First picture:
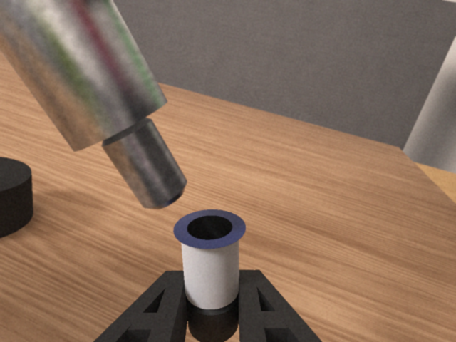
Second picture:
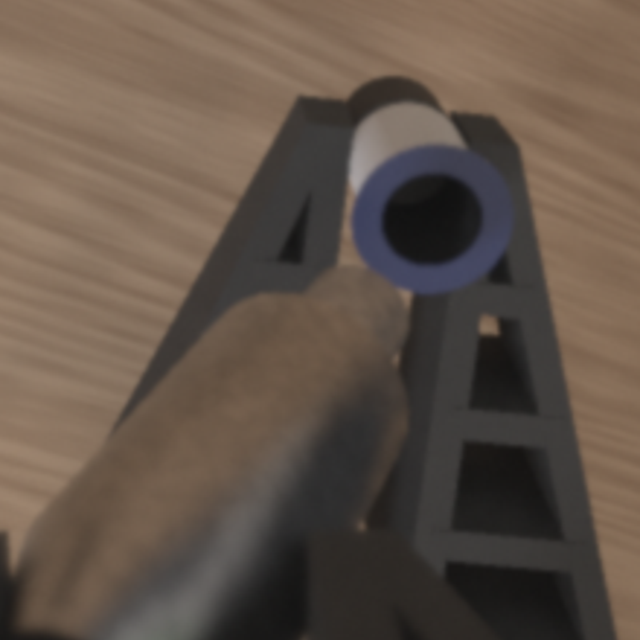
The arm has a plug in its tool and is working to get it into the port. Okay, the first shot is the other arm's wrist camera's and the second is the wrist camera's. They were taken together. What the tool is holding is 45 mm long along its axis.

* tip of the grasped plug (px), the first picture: (168, 198)
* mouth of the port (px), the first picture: (209, 227)
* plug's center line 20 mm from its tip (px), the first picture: (98, 87)
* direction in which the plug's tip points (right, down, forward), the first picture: [0.42, 0.83, 0.37]
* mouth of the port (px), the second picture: (431, 220)
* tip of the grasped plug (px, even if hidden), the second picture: (361, 307)
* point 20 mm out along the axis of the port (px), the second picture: (482, 335)
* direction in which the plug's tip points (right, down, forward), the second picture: [0.42, -0.28, 0.86]
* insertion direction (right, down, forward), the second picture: [0.01, -0.30, 0.95]
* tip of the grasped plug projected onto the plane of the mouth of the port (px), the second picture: (349, 260)
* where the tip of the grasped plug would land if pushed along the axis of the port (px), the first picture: (172, 241)
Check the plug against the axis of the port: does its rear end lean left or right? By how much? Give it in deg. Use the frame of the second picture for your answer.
23 degrees left
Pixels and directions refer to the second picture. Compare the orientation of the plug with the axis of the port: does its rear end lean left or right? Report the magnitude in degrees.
23 degrees left
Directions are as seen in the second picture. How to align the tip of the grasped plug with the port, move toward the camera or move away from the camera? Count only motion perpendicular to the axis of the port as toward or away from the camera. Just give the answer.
toward
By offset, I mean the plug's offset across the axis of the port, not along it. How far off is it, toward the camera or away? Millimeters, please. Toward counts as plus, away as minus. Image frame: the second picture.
-1 mm
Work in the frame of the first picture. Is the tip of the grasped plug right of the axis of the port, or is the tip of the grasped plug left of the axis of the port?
left
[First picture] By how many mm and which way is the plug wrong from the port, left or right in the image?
7 mm left
